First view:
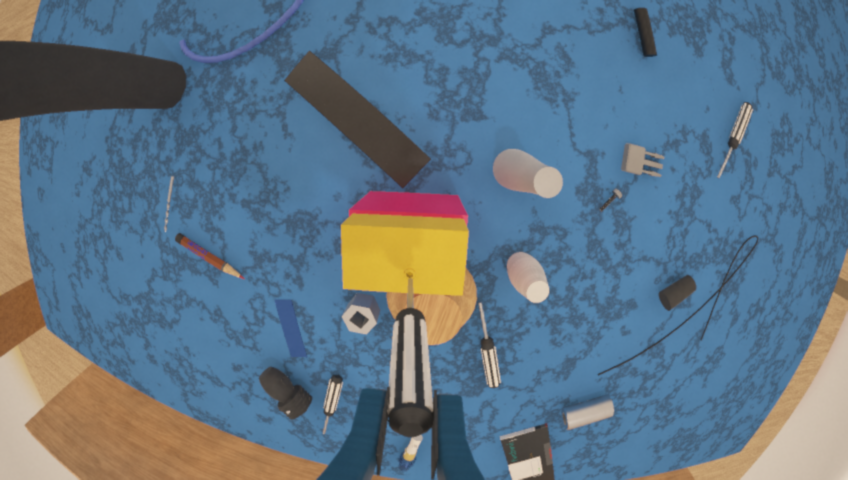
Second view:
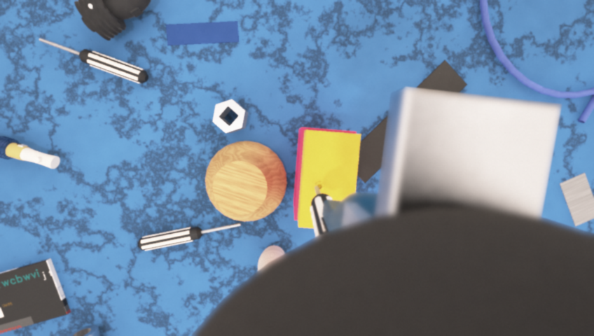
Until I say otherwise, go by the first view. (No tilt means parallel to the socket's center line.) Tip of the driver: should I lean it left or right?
Right.
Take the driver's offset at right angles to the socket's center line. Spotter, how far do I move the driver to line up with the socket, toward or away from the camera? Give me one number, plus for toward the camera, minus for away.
+2 mm
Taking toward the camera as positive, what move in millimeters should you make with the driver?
2 mm
